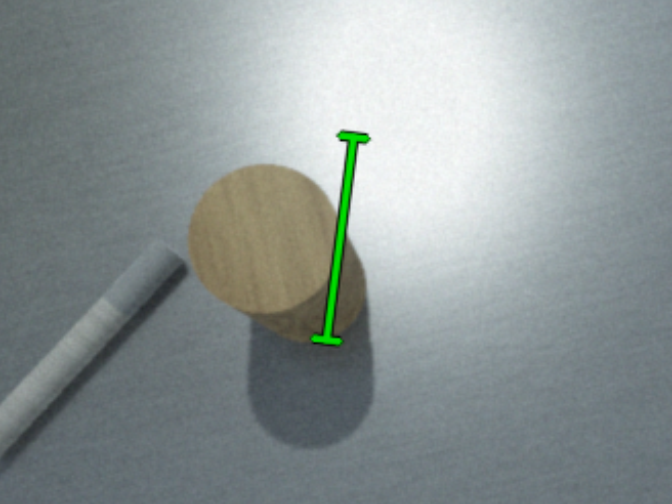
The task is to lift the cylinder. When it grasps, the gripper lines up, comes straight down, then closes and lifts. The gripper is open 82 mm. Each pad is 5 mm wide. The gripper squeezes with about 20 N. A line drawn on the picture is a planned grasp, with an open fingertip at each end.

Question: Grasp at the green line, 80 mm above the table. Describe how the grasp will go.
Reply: The fingers miss it, and close on air.
